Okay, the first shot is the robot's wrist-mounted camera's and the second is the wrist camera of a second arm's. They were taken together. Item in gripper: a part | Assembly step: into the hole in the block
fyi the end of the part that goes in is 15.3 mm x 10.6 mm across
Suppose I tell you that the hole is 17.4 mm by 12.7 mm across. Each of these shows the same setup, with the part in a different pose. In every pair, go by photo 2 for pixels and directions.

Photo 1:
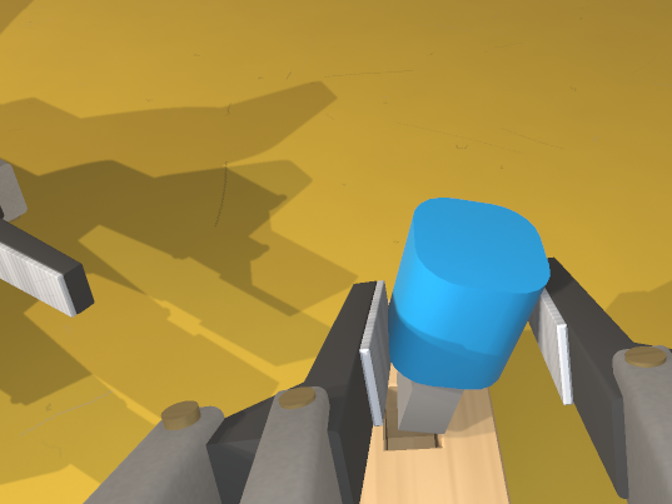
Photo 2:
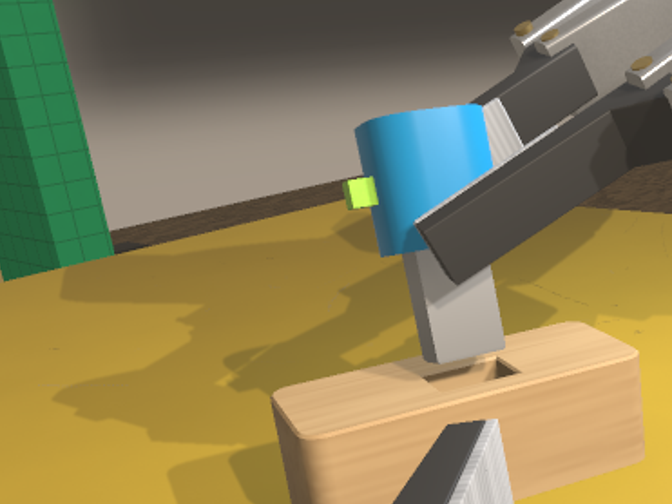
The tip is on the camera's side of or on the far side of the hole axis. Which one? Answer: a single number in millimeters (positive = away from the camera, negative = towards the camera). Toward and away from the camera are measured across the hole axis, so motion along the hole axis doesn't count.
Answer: 1.6

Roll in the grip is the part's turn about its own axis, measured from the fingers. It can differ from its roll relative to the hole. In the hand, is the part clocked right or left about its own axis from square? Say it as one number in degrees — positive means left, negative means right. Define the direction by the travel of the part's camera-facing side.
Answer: 0
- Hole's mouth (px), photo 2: [469, 373]
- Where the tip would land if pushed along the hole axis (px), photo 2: [466, 371]

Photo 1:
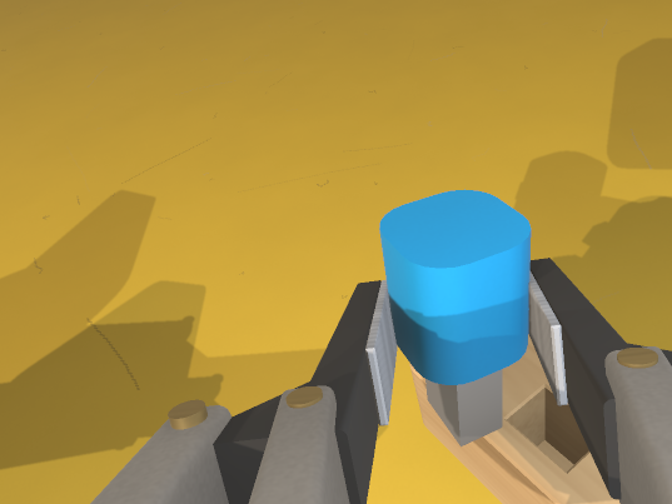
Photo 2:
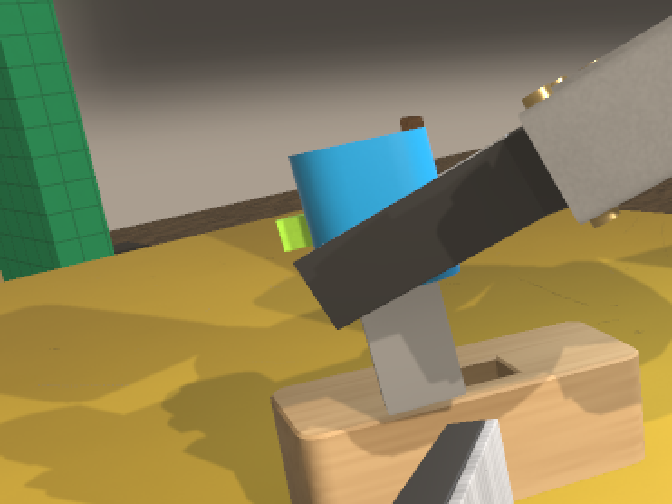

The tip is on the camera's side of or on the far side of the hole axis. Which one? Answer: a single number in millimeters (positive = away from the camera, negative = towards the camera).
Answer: -17.6

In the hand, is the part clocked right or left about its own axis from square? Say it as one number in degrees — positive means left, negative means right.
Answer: -25
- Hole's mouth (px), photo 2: [469, 373]
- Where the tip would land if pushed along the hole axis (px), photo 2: [426, 409]

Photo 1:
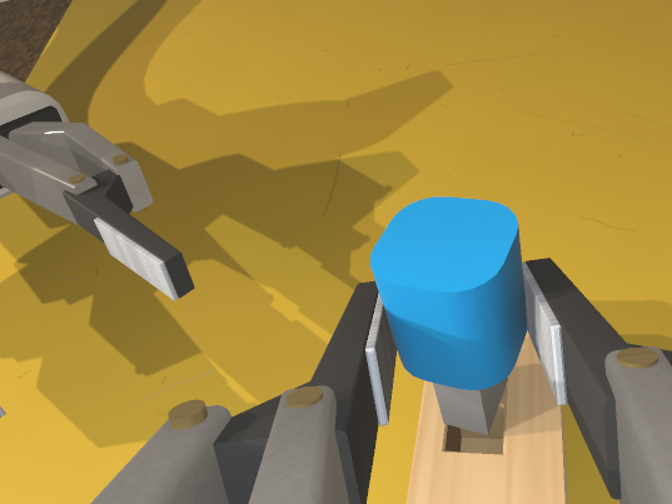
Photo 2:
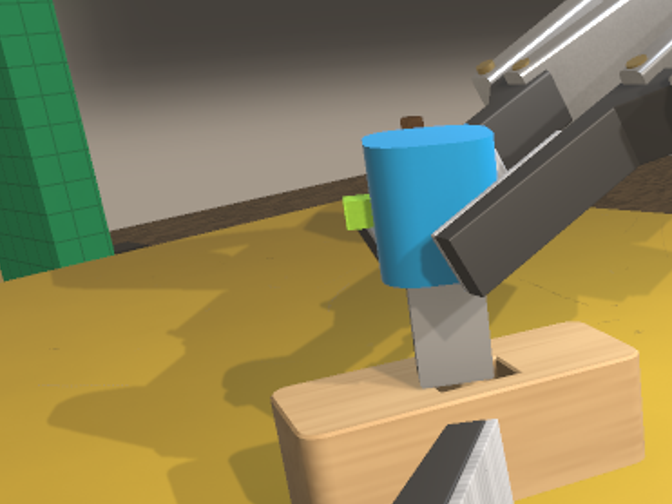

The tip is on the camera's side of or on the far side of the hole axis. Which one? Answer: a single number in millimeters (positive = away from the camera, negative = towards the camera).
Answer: -1.0

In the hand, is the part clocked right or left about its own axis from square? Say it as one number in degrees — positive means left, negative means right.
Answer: 25
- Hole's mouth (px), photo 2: [469, 373]
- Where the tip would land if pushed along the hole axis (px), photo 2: [455, 377]

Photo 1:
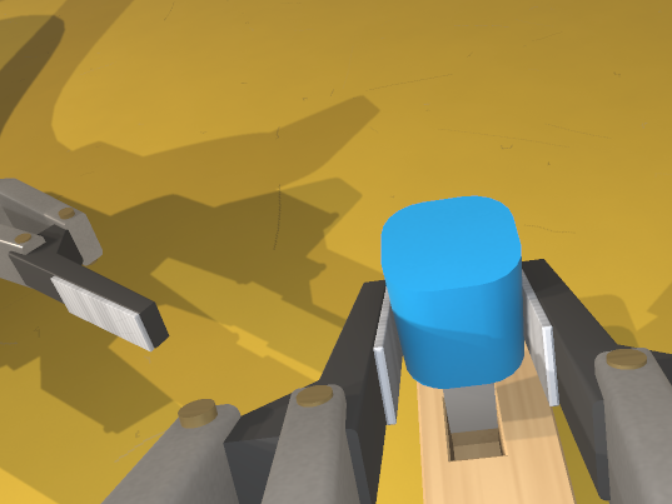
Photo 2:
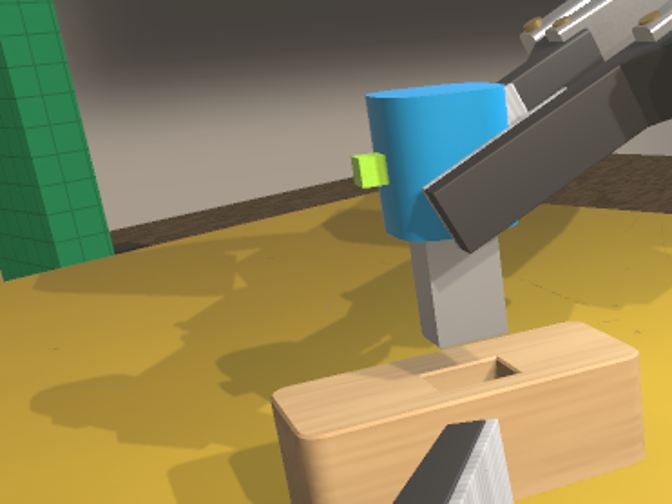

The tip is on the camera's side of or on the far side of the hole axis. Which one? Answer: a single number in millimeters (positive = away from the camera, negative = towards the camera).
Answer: 0.0

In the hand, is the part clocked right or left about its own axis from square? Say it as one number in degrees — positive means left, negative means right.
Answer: 0
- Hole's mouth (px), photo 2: [469, 373]
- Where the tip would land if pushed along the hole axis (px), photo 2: [469, 373]

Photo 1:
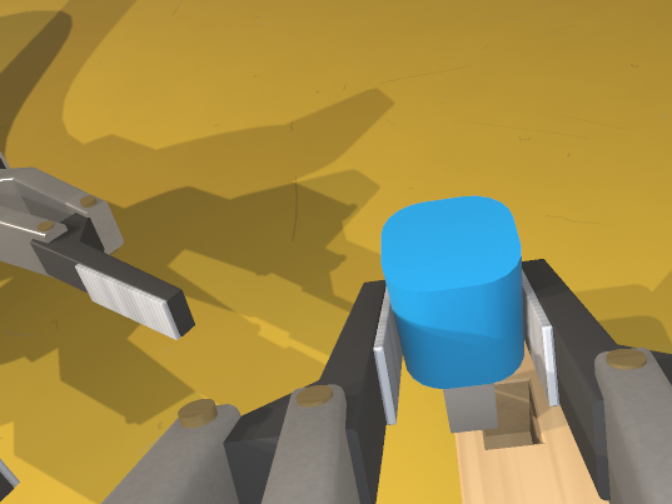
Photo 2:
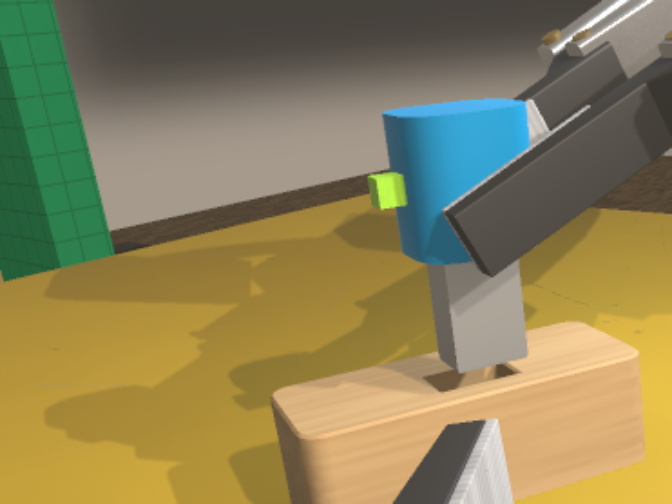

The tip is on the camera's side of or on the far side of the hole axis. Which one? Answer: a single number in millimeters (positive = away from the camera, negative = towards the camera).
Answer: -8.1

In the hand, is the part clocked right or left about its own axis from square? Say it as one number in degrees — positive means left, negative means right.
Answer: 0
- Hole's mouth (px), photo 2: [469, 373]
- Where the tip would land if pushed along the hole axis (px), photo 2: [486, 384]

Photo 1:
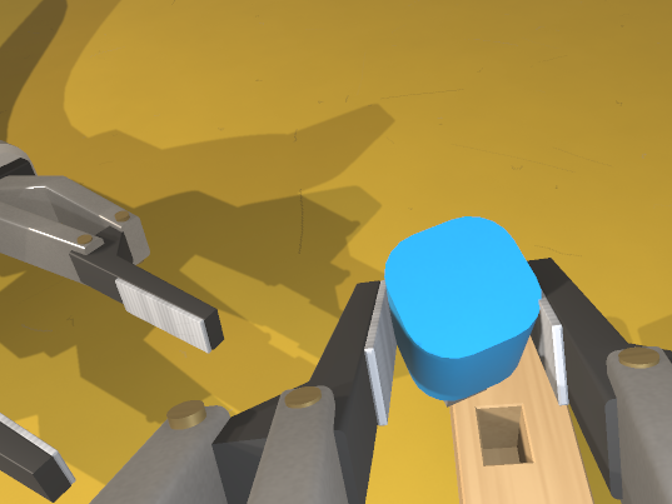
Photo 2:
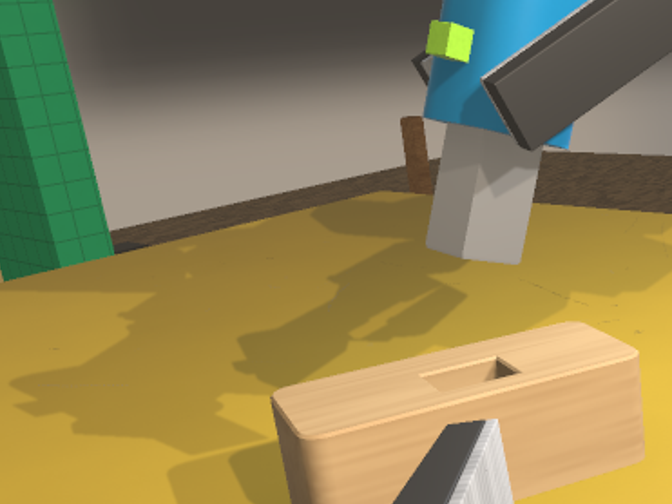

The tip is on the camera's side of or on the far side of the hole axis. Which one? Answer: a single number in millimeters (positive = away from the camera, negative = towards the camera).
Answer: -13.2

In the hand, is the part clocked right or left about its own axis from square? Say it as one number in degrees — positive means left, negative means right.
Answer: -18
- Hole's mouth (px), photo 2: [469, 373]
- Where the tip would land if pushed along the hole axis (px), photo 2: [489, 393]
